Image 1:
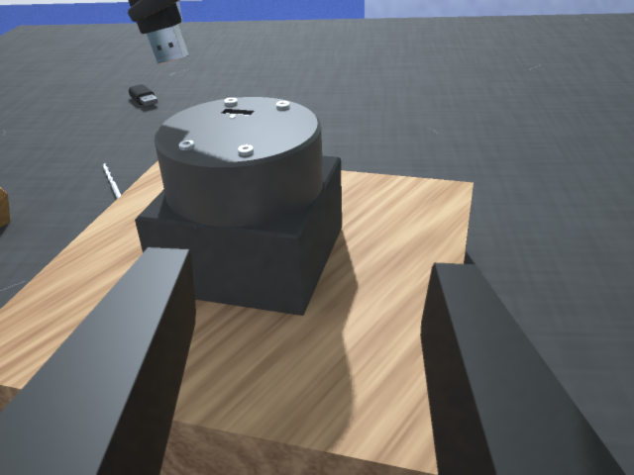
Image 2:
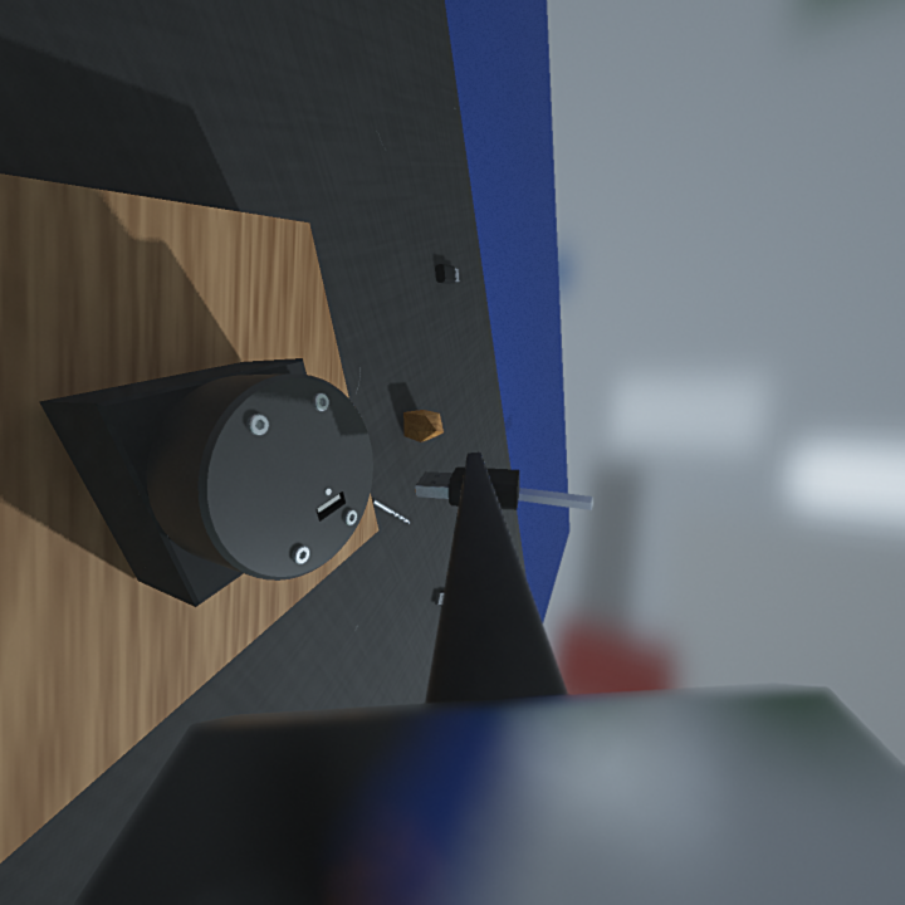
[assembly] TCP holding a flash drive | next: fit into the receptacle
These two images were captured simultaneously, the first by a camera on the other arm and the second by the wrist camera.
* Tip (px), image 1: (173, 59)
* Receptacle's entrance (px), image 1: (237, 111)
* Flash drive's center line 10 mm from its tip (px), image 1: (163, 33)
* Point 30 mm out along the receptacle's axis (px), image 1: (228, 33)
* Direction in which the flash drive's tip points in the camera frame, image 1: [0.26, 0.87, 0.43]
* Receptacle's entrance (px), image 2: (331, 505)
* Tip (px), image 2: (420, 483)
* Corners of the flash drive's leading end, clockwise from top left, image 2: (424, 471), (425, 482), (415, 497), (414, 485)
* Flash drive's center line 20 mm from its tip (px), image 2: (475, 487)
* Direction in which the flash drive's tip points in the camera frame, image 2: [-0.98, -0.04, 0.21]
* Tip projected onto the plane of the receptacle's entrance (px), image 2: (379, 478)
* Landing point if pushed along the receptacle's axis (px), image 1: (181, 106)

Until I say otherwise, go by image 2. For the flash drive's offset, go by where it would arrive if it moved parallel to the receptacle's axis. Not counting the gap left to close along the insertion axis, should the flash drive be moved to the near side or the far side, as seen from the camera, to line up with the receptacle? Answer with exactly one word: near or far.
near

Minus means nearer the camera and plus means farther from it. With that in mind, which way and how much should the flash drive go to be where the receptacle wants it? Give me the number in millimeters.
-21.8 mm

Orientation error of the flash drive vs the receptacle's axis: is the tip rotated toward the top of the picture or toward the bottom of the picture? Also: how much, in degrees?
5 degrees down

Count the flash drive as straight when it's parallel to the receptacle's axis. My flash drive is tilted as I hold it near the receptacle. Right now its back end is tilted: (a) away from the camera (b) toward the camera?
a

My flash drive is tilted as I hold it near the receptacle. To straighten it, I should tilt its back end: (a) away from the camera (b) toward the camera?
b

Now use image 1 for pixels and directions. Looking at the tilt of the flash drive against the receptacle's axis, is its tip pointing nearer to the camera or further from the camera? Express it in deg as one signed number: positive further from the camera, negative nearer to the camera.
-10

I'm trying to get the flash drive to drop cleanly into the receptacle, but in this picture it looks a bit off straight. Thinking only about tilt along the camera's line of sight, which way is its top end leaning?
Away from the camera
